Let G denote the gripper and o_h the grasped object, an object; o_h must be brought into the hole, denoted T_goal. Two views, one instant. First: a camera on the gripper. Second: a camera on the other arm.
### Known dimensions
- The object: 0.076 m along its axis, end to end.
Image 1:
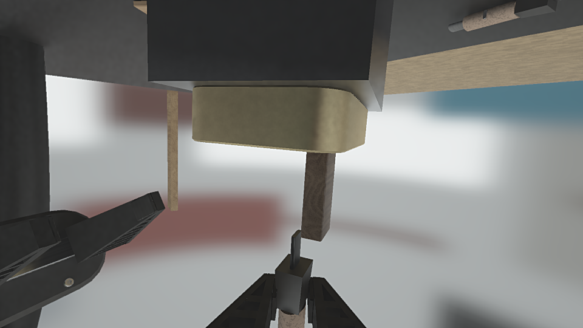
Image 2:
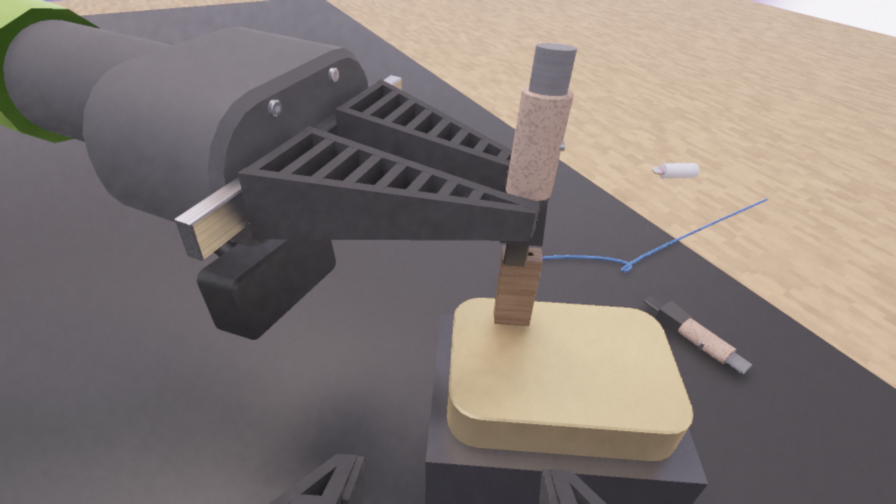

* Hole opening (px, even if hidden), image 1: [315, 233]
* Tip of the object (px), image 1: [296, 233]
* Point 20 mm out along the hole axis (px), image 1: [312, 279]
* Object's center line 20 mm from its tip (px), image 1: [294, 278]
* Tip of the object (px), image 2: [514, 264]
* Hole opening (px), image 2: [522, 253]
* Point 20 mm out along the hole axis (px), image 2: [529, 208]
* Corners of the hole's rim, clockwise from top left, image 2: [510, 250], [533, 252], [533, 256], [511, 254]
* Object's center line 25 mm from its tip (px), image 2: [525, 206]
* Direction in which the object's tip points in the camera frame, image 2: [-0.06, 0.77, 0.63]
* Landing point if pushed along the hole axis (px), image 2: [514, 265]
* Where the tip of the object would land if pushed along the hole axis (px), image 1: [296, 232]
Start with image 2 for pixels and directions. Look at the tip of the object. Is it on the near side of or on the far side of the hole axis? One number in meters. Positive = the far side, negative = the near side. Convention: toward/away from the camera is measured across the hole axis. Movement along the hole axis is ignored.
-0.007
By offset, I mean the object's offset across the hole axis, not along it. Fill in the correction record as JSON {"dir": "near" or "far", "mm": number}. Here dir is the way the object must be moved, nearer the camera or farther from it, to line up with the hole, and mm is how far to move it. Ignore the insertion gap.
{"dir": "far", "mm": 7}
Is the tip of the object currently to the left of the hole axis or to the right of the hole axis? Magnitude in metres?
0.002 m left
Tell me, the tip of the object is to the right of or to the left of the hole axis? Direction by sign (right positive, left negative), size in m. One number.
-0.002
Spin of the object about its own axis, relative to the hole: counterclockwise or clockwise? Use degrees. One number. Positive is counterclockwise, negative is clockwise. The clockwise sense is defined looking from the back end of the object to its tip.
+1
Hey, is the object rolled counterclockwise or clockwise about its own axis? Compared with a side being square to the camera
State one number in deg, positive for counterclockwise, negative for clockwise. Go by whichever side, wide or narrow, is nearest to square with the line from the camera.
+10
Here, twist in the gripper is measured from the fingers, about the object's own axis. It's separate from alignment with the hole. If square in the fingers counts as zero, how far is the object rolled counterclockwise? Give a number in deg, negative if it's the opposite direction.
+19
